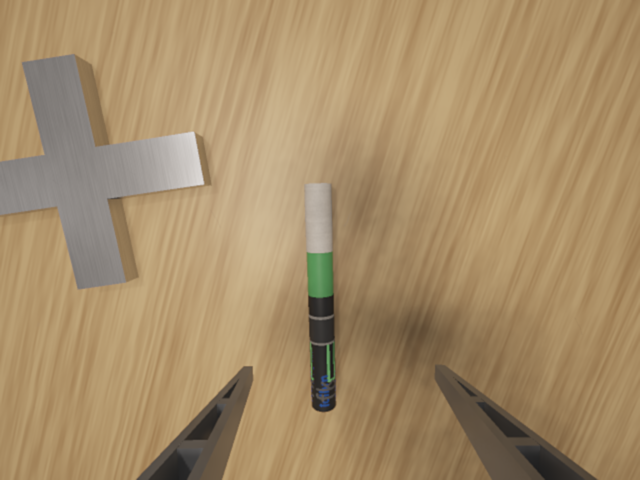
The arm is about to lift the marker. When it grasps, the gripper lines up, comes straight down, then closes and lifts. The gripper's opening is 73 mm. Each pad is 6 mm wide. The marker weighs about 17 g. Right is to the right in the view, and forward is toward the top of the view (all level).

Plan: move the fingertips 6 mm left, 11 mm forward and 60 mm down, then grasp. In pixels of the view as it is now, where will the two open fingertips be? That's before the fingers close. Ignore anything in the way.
(263, 300) and (388, 299)

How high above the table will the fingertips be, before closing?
19 mm

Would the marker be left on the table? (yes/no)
yes
